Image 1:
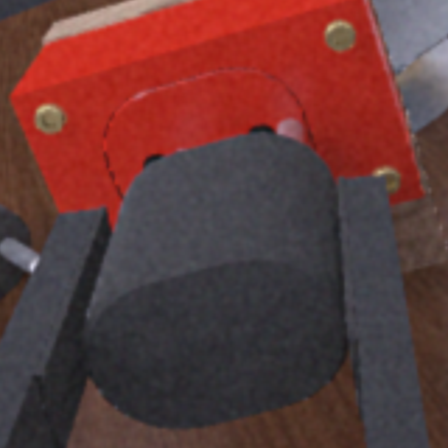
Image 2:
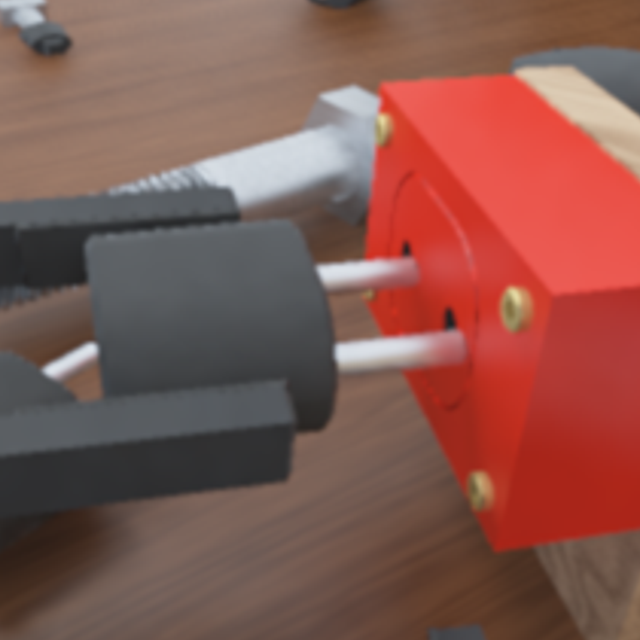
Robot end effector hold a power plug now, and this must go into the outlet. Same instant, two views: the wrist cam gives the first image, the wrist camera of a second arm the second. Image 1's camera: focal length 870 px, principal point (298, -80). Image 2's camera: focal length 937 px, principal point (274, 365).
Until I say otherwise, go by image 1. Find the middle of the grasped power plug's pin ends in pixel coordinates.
(237, 143)
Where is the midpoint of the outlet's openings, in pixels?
(209, 152)
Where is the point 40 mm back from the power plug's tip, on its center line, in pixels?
(220, 305)
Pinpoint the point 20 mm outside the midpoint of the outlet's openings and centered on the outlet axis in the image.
(196, 222)
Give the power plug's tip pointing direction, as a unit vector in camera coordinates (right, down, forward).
[-0.01, -0.27, 0.96]
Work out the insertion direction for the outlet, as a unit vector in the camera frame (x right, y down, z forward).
[0.00, -0.27, 0.96]
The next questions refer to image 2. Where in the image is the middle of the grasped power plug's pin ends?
(437, 307)
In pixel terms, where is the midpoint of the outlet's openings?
(427, 289)
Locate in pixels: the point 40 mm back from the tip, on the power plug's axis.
(152, 339)
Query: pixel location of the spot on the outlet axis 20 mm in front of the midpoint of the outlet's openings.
(292, 302)
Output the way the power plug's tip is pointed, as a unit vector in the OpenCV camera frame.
[0.98, -0.12, 0.17]
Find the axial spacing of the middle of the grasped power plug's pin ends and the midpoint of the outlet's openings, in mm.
0.3 mm
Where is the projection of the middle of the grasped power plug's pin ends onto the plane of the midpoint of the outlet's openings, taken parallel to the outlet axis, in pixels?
(439, 306)
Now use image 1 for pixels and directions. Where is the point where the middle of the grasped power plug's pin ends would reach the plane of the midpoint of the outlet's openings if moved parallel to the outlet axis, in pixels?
(237, 143)
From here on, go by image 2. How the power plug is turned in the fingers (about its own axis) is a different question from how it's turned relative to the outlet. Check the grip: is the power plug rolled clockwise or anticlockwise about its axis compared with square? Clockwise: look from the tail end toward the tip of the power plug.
anticlockwise
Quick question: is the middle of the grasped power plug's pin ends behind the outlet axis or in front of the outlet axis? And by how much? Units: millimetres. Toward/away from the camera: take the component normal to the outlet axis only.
in front, 4.5 mm
